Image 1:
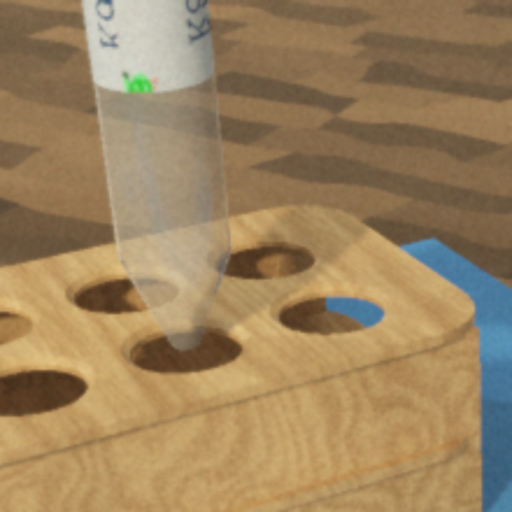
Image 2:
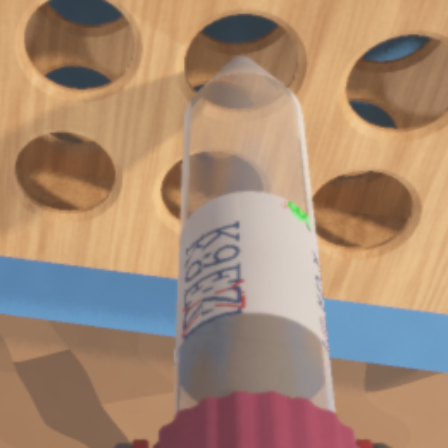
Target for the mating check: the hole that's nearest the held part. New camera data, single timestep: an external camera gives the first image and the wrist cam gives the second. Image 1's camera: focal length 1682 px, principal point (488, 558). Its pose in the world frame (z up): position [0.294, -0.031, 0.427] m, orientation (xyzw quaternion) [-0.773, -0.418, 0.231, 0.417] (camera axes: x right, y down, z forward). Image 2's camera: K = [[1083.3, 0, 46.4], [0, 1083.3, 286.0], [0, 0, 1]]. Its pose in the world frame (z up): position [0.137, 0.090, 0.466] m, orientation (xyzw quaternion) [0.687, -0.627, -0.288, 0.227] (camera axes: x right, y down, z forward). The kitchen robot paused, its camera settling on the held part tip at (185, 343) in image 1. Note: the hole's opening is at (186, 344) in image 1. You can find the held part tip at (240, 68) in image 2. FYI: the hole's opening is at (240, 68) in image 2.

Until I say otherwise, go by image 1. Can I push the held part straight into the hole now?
Yes. It's lined up and straight, so guide it straight in.
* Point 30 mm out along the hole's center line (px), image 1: (166, 181)
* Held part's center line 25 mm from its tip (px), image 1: (170, 209)
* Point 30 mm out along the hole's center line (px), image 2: (244, 169)
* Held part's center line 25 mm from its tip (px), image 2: (243, 151)
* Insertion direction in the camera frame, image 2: [0.11, -0.67, 0.73]
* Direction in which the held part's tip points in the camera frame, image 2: [0.11, -0.67, 0.73]
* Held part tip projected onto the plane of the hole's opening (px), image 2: (240, 68)
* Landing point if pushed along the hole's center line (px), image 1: (185, 344)
